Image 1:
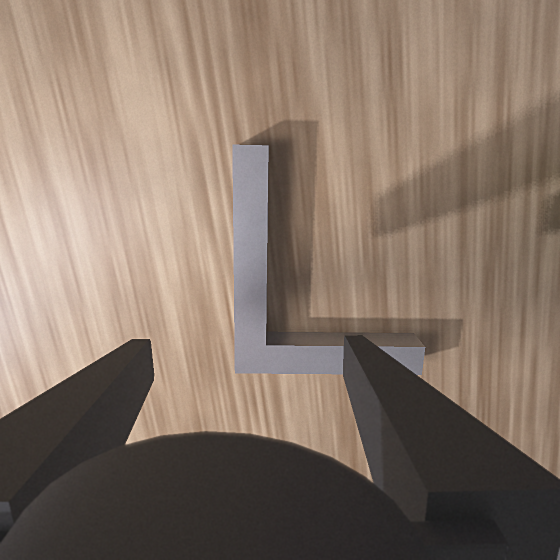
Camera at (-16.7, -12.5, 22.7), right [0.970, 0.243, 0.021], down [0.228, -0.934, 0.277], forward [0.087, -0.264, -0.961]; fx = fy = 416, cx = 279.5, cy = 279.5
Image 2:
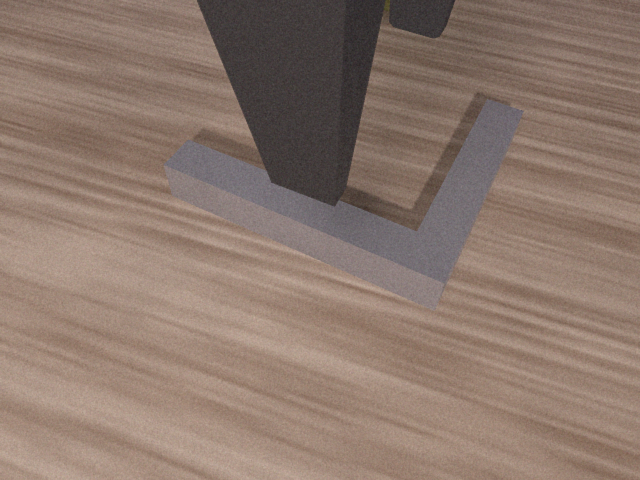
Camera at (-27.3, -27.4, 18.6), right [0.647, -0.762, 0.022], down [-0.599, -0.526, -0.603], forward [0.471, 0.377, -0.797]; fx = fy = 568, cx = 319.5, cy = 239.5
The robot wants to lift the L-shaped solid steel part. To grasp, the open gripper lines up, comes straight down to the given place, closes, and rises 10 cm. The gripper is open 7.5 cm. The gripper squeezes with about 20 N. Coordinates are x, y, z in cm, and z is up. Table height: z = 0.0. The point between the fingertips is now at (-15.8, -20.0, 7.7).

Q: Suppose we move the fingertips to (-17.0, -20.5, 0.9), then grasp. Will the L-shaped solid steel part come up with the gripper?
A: Yes.

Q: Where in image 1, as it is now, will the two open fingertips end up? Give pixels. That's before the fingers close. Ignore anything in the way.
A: (163, 305) and (300, 302)

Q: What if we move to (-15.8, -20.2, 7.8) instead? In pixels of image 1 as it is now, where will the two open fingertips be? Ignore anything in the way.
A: (151, 363) and (342, 359)

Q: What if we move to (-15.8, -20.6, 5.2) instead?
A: (165, 344) and (330, 341)

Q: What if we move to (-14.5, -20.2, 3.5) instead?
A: (201, 328) and (353, 326)
